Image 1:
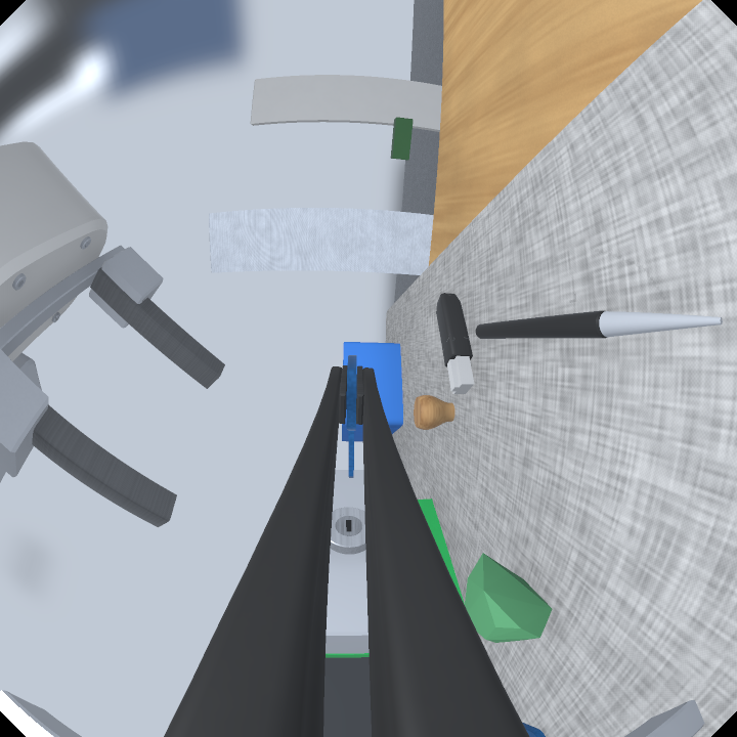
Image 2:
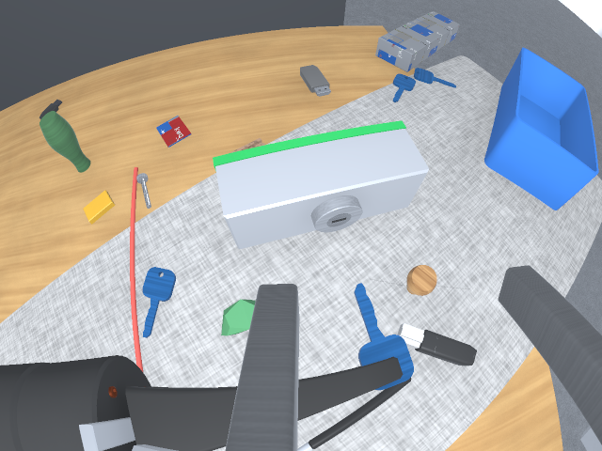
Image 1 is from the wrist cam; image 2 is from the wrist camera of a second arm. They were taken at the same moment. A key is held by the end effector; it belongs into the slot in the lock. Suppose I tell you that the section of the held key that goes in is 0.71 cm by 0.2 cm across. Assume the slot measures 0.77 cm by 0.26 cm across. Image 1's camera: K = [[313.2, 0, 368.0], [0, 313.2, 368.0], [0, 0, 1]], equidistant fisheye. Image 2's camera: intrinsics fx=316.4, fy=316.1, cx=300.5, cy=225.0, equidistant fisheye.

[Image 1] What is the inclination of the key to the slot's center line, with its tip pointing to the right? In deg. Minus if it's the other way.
1
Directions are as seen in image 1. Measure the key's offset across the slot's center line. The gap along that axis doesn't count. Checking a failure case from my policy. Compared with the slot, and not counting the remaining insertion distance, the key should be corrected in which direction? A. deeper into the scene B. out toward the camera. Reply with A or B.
A
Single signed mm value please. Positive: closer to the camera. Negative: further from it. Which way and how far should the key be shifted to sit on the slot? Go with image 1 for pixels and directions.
-1.3
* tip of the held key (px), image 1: (351, 476)
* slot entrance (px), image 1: (348, 525)
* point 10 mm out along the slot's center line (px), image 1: (349, 512)
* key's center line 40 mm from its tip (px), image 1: (352, 387)
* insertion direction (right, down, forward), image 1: [-0.05, 0.92, 0.38]
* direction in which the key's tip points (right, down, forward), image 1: [-0.03, 0.93, 0.38]
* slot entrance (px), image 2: (339, 220)
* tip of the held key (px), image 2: (359, 284)
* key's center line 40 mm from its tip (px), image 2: (387, 365)
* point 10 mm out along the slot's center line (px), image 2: (345, 237)
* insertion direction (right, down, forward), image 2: [-0.27, -0.86, 0.43]
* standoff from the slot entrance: 34.1 mm
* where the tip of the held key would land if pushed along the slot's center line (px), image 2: (336, 221)
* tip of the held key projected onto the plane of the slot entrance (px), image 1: (350, 527)
